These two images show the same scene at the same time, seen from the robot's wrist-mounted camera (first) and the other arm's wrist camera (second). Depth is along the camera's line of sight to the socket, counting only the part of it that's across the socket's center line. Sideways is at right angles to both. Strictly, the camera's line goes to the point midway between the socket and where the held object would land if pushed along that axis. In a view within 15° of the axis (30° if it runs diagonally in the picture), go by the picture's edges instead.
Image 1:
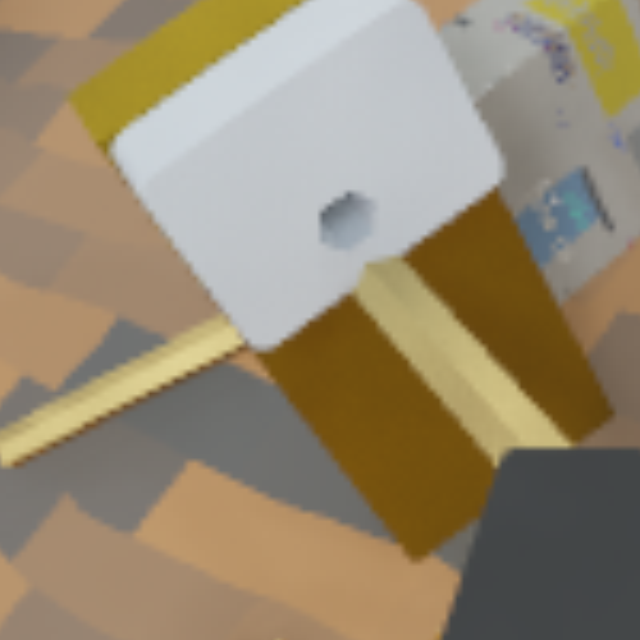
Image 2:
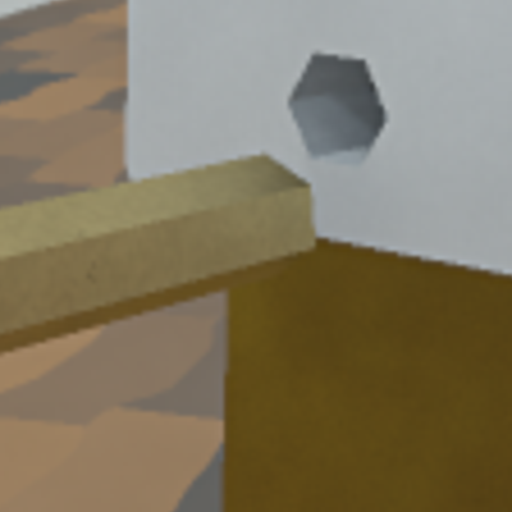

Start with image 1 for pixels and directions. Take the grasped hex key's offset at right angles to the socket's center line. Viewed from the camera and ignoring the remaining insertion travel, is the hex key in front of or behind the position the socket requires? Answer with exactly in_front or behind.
behind

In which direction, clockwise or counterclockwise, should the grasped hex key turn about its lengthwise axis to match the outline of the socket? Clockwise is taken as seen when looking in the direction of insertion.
counterclockwise

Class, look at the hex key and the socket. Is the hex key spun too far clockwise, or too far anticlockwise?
clockwise
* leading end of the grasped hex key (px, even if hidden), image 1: (381, 281)
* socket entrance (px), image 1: (348, 221)
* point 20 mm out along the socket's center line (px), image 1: (409, 290)
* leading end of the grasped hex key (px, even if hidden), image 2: (274, 213)
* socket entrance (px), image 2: (337, 109)
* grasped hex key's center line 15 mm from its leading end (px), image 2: (143, 246)
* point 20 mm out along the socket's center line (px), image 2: (167, 143)
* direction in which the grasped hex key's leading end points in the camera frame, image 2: [0.54, -0.14, 0.83]
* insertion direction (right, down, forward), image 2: [0.54, -0.14, 0.83]
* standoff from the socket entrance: 6 mm
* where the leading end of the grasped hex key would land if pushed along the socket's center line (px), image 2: (322, 201)
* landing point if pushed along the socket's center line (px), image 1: (364, 261)

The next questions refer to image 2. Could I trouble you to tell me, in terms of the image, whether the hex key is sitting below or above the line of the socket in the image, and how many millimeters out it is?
Below, 7 mm

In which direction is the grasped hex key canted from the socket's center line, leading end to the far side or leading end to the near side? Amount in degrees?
0 deg
